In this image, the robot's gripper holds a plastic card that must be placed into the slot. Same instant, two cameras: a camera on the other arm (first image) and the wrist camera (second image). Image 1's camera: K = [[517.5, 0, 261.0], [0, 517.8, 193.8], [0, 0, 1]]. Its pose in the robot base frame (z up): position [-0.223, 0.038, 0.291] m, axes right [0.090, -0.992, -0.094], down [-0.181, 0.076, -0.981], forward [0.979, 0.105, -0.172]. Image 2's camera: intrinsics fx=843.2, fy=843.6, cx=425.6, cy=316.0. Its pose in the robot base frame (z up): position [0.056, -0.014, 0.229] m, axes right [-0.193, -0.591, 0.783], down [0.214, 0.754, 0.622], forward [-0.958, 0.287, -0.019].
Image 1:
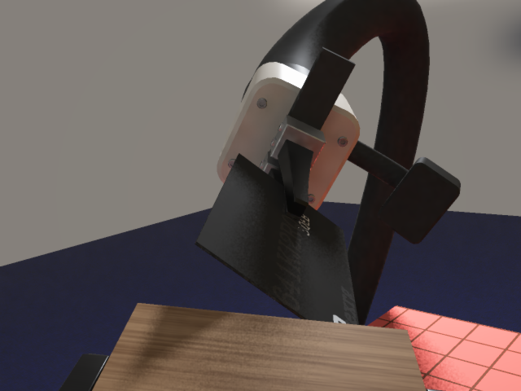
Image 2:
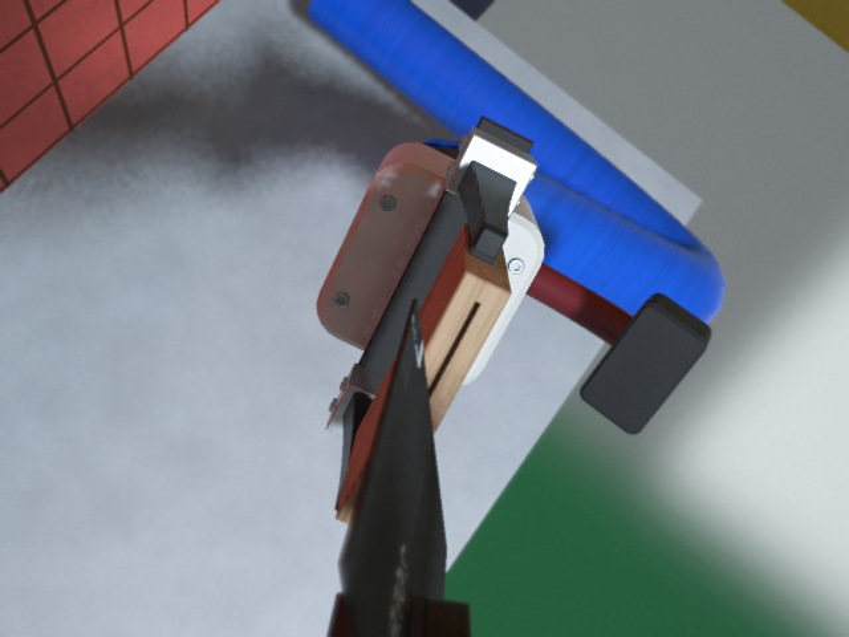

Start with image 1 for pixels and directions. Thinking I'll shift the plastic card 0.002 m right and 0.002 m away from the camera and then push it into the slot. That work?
Not yet. That move goes the wrong way. Swing the plastic card's rear end 2 degrees toward the camera, pivoting on its tip. Roll it 33 degrees clockwise, as seen from its rear end. Move the plastic card 0.002 m left and 0.002 m away from the camera. Then push it straight in.

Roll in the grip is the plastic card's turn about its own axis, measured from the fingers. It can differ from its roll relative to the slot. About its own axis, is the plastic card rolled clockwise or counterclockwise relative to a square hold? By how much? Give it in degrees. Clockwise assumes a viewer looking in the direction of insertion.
Counterclockwise, 11 degrees
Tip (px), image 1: (281, 303)
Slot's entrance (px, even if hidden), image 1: (269, 333)
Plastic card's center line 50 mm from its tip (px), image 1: (288, 227)
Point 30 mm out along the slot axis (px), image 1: (275, 270)
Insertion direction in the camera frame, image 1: [-0.07, 0.37, -0.93]
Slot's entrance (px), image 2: (418, 413)
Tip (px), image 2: (430, 429)
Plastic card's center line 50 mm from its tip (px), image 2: (410, 581)
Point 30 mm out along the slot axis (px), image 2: (410, 488)
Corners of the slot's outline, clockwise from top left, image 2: (473, 305), (478, 308), (369, 510), (363, 508)
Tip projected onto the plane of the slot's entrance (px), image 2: (432, 407)
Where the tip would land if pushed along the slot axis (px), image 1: (280, 327)

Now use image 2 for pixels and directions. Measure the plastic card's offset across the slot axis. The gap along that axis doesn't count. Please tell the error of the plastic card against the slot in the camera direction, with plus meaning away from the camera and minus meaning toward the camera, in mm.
-2 mm

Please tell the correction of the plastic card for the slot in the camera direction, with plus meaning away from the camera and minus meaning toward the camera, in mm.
+2 mm
